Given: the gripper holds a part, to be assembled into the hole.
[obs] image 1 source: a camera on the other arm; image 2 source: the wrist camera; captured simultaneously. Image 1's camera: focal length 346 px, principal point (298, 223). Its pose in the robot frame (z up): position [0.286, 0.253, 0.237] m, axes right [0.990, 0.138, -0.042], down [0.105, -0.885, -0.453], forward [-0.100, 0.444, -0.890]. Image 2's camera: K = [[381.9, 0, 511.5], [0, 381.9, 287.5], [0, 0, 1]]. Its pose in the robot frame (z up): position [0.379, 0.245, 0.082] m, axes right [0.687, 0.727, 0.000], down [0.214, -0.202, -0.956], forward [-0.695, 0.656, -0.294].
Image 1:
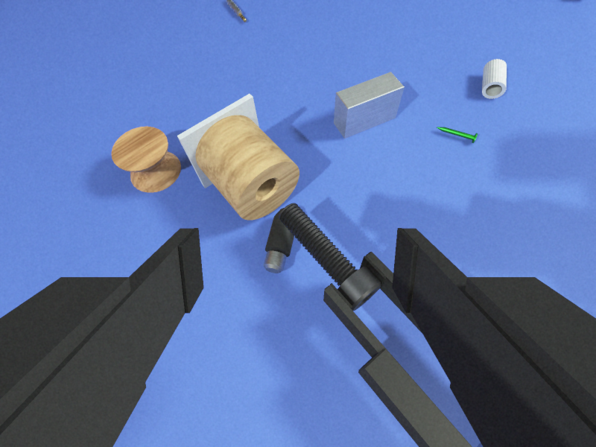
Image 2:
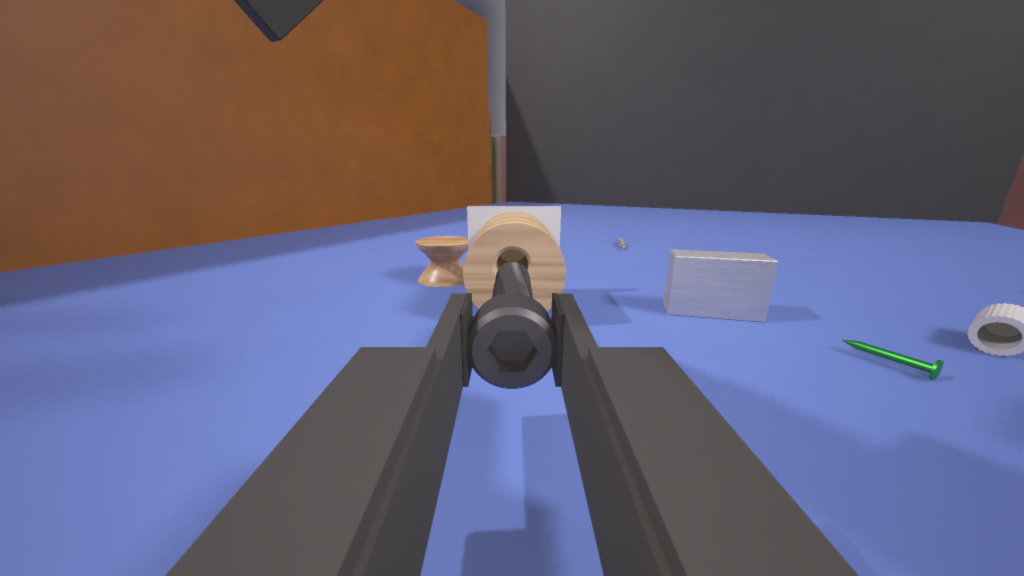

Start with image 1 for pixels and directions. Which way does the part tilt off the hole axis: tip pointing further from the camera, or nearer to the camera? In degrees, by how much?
0 degrees
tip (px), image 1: (287, 211)
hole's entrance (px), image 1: (267, 189)
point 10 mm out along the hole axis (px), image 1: (276, 199)
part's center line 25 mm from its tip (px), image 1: (311, 237)
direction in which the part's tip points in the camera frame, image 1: [-0.62, -0.68, 0.38]
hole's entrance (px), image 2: (512, 266)
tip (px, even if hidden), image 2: (512, 277)
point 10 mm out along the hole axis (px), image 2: (512, 270)
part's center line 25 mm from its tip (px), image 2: (512, 294)
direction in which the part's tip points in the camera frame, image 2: [0.00, -0.29, 0.96]
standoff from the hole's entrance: 22.4 mm
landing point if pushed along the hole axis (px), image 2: (512, 266)
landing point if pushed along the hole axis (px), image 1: (267, 189)
